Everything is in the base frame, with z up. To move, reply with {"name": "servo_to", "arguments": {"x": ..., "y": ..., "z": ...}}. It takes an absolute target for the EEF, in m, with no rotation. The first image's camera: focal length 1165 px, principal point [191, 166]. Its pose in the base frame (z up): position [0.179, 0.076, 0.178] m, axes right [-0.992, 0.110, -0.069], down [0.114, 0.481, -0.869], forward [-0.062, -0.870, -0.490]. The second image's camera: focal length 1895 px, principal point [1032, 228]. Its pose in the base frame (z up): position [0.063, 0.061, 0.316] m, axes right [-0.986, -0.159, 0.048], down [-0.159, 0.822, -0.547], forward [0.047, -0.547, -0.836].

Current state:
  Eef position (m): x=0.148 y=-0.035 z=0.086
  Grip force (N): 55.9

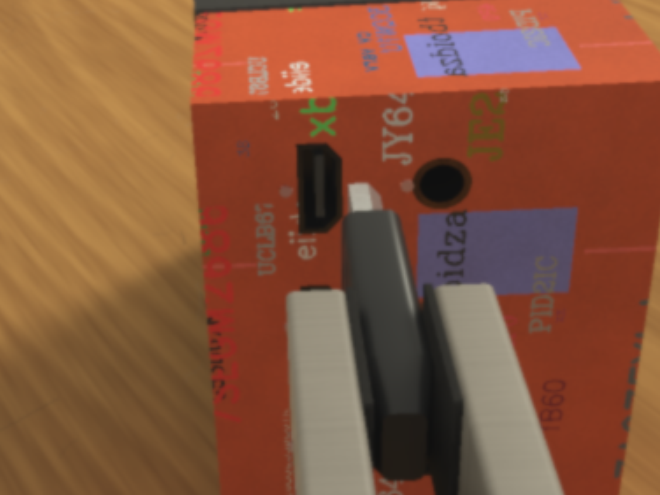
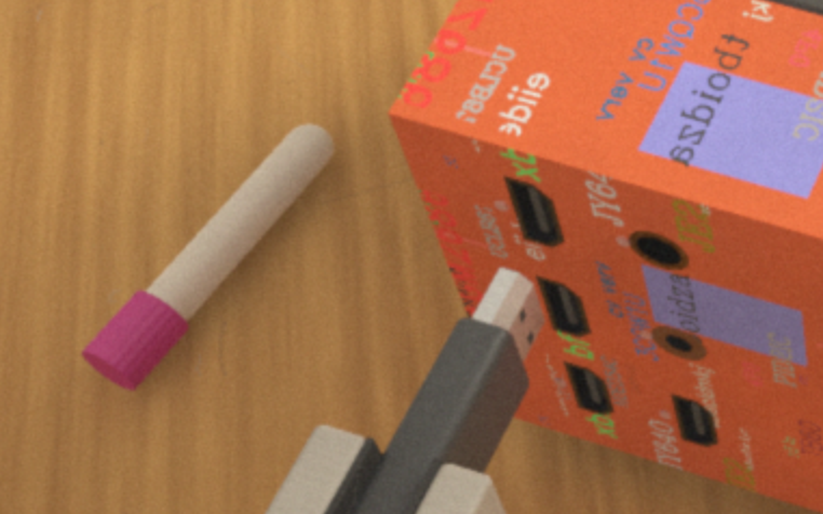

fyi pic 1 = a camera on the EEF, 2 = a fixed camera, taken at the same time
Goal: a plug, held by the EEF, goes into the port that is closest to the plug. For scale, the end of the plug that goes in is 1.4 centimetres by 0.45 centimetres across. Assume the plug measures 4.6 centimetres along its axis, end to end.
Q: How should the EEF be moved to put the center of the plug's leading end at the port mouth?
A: {"name": "servo_to", "arguments": {"x": 0.151, "y": -0.050, "z": 0.084}}
